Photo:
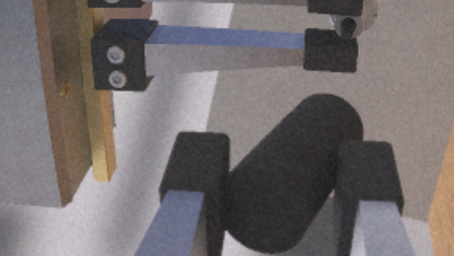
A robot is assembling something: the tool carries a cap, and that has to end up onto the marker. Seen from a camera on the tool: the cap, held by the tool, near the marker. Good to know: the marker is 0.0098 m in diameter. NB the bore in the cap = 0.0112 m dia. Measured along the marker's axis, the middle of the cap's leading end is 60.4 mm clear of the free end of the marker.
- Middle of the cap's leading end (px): [327, 128]
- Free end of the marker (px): [345, 36]
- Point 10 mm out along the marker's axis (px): [342, 47]
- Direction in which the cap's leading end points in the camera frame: [0.38, -0.43, 0.82]
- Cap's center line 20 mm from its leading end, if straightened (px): [313, 182]
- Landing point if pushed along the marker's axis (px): [350, 32]

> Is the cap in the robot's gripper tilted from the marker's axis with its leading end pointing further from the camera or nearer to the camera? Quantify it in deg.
1.5° further

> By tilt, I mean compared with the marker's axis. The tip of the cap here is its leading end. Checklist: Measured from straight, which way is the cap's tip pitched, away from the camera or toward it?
The tip is pitched 1.5° away from the camera.

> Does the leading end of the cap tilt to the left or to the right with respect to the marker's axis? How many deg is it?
11.6° right

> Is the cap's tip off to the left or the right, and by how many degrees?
The right, 11.6°

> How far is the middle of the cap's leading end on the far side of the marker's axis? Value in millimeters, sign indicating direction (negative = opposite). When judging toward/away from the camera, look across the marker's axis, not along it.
-1.6
